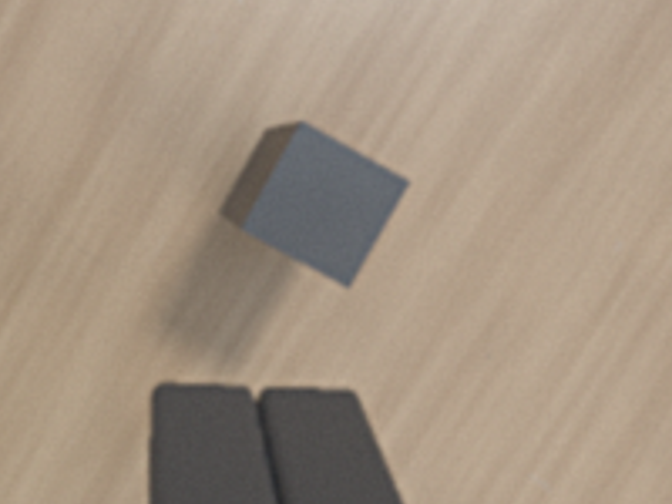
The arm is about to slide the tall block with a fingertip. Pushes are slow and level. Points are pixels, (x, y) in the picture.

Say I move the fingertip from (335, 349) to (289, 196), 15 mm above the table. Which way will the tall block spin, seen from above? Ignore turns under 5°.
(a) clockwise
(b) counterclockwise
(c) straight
c
